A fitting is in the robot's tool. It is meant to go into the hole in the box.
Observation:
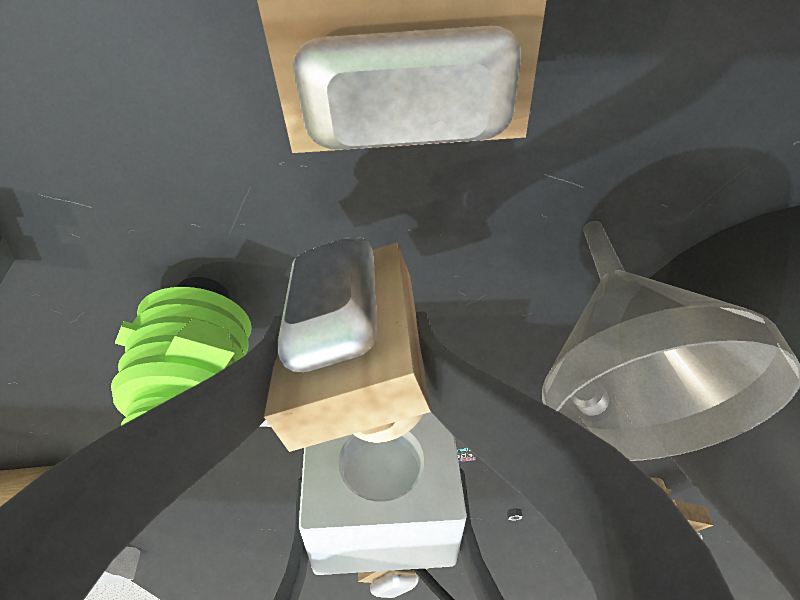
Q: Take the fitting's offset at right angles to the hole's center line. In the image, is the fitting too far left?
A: No
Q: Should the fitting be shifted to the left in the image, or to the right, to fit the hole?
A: It should be shifted to the left.
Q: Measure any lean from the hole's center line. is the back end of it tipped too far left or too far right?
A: left
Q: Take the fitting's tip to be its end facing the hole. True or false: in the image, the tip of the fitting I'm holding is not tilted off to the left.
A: True
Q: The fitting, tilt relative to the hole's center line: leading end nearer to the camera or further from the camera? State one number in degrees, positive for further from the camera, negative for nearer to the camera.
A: -10
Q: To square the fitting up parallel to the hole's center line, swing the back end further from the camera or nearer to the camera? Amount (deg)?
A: Nearer, 10 degrees
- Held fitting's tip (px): [387, 408]
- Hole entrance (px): [381, 459]
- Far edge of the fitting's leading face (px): [388, 379]
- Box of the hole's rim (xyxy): [342, 425, 420, 498]
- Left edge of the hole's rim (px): [341, 461]
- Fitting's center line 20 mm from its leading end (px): [360, 356]
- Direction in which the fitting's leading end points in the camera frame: [0.32, 0.76, 0.56]
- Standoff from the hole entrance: 28 mm
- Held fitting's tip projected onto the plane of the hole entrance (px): [388, 459]
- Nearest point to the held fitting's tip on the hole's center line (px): [379, 408]
